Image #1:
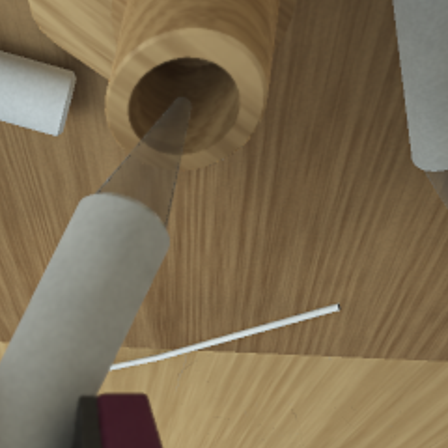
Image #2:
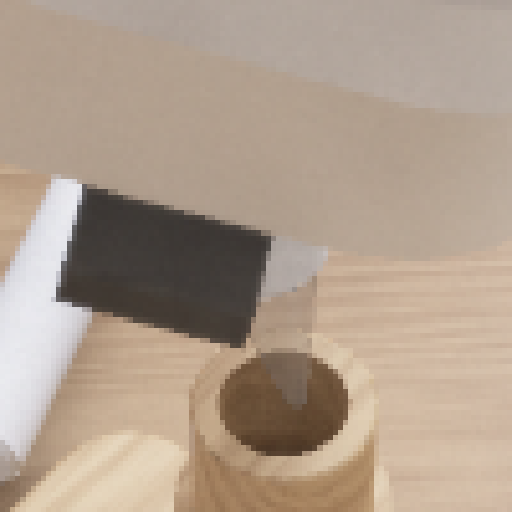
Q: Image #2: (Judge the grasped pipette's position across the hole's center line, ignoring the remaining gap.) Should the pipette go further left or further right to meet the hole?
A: left
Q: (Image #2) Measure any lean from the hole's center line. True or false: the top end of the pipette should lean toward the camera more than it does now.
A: True
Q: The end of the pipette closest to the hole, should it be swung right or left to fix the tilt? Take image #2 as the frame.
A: It should be swung left.
